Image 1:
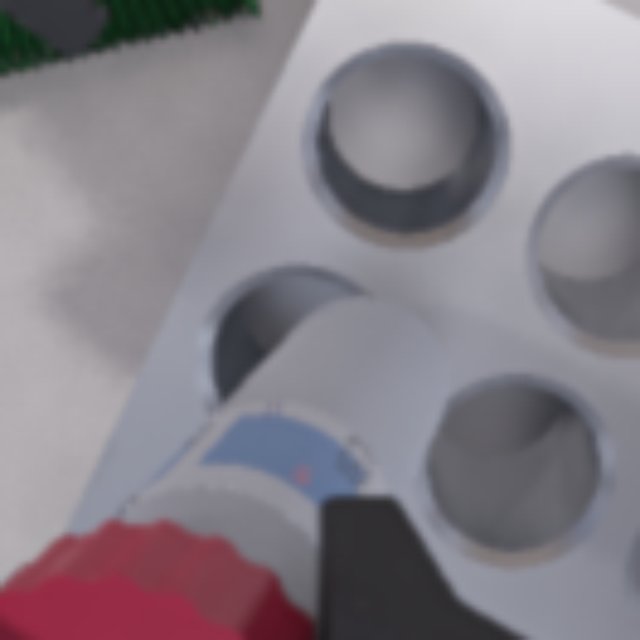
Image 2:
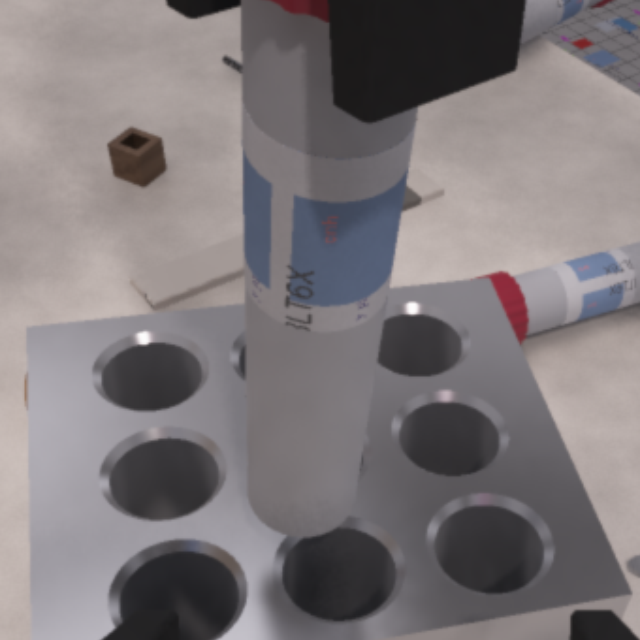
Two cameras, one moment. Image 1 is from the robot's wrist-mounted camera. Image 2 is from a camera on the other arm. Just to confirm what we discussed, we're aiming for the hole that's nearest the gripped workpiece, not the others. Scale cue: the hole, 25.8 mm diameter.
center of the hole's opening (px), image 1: (297, 366)
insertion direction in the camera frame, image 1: [0.10, -0.22, 0.97]
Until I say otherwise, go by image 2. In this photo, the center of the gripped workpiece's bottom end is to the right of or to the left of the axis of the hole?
left
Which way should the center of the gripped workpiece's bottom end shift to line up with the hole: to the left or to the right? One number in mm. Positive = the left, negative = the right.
-7.8
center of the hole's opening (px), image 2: (339, 567)
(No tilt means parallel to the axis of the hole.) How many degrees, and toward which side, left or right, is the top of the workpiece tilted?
4 degrees, right
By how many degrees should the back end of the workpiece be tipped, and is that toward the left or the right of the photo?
4°, toward the left.
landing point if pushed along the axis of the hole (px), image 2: (304, 543)
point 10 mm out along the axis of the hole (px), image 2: (339, 540)
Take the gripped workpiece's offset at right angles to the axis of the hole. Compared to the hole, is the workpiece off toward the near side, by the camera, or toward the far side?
Toward the far side, 6.8 mm.
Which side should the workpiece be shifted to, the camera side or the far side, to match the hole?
The camera side, 6.8 mm.
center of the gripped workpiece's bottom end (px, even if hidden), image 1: (365, 378)
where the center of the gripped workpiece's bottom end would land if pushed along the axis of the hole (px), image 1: (367, 350)
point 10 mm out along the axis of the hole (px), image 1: (293, 382)
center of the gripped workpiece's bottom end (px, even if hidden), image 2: (301, 494)
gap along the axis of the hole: 17.8 mm
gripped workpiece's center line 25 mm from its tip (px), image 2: (306, 421)
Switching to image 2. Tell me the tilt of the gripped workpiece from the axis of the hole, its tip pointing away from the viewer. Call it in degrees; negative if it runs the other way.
6
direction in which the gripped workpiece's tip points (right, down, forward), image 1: [0.22, -0.21, 0.95]
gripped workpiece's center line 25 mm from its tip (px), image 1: (335, 423)
